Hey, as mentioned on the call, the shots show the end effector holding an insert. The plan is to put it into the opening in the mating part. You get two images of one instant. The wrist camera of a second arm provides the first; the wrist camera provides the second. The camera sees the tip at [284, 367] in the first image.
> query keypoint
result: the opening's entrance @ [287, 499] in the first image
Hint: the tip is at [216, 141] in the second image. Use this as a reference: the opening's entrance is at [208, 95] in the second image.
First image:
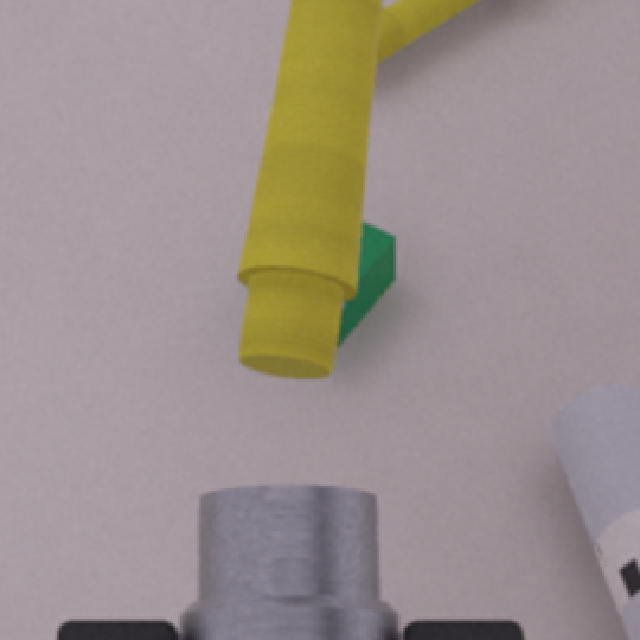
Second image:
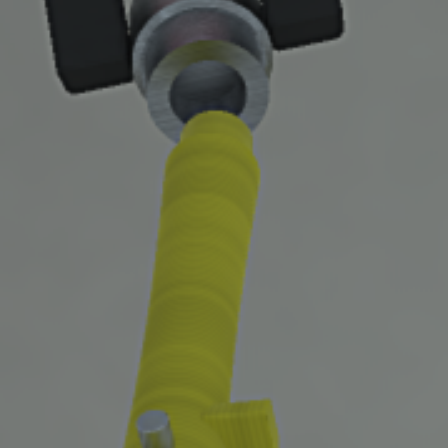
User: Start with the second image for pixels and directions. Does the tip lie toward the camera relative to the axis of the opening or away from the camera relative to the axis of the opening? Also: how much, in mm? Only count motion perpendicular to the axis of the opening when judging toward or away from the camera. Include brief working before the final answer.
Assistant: The second image: tip at [216, 141], opening at [208, 95]
The first image: tip at [284, 367], opening at [287, 499]
Let g be the gap along the axis, d the offset away from the second image's camera, and s the offset to the right in the second image
s ≈ 0.1 mm
In the second image it looks 5.4 mm out along the axis: 0.46 g + 0.89 d = 5.4
In the first image it looks 11.3 mm out along the axis: 0.99 g - 0.15 d = 11.3
Solving: g = 11.4 mm, d = 0.2 mm
Answer: 0.2 mm away
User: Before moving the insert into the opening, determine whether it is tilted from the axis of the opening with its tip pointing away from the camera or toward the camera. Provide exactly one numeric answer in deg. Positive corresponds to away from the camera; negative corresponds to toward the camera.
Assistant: 0
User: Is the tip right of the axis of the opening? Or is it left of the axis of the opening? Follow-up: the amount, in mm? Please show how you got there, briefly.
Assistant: Tip at [216, 141], opening at [208, 95]
Gap along the axis ≈ 11.5 mm
Pushed straight in, it lands at [209, 96]
Its miss has a component of 1.2 px right
Scale that way ≈ 8.09 px/mm
Offset = 1.2 / 8.09 = 0.1 mm
Answer: 0.1 mm right
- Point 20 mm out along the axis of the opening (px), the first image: [285, 274]
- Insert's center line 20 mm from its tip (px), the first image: [314, 158]
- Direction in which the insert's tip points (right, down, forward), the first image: [-0.15, 0.92, -0.36]
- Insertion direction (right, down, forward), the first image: [0.00, 0.93, -0.37]
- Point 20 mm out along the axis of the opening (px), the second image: [221, 177]
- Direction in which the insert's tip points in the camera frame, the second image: [0.14, -0.46, 0.88]
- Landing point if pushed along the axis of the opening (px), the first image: [286, 499]
